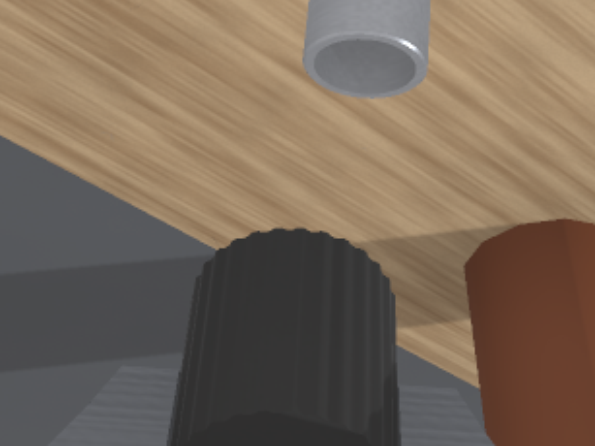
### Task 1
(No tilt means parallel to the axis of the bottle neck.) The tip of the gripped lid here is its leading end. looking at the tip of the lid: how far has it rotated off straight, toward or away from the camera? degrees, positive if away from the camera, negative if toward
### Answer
+23°
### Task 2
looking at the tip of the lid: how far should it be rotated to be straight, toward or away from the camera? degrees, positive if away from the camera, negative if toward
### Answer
-23°
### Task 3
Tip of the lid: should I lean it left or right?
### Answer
Right.
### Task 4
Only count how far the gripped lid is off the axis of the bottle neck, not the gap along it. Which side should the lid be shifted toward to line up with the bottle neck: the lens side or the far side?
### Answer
the lens side
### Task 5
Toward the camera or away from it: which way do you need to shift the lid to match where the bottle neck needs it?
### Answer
Toward
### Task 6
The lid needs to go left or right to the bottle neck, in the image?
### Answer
Right
